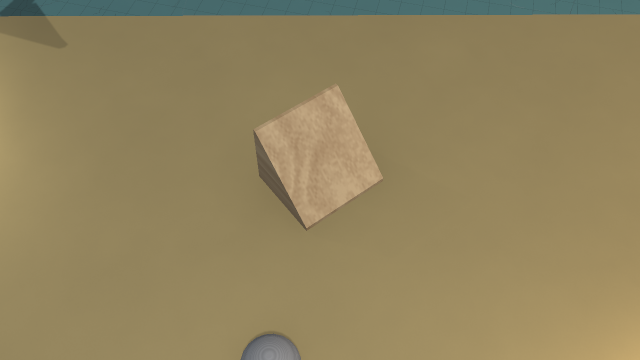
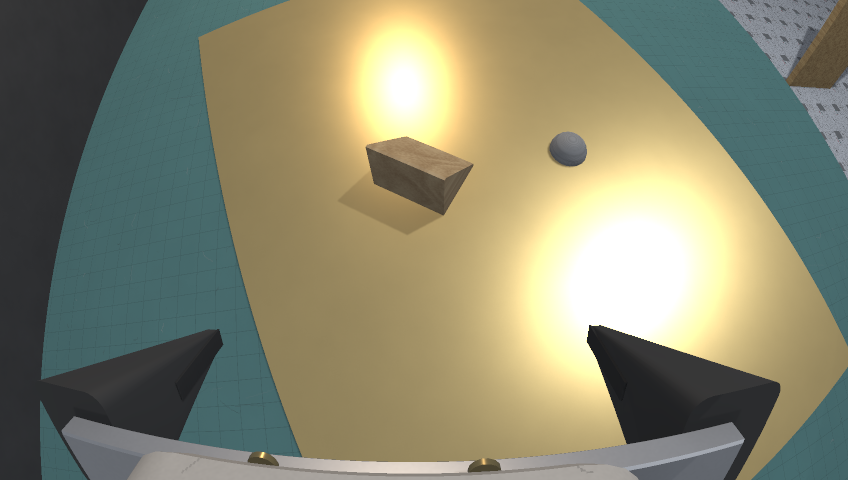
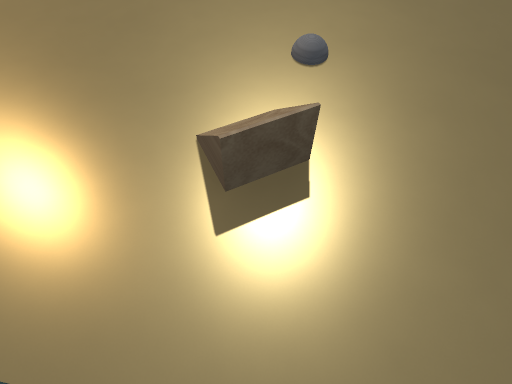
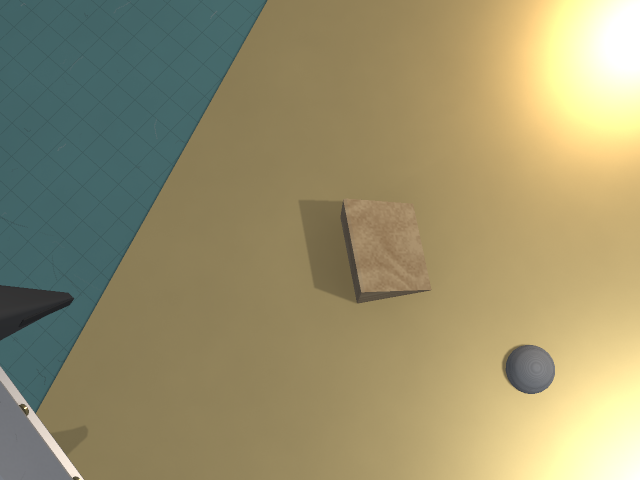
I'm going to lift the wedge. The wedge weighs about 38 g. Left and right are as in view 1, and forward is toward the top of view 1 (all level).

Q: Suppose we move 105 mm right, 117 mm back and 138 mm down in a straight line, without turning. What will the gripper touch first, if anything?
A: The wedge
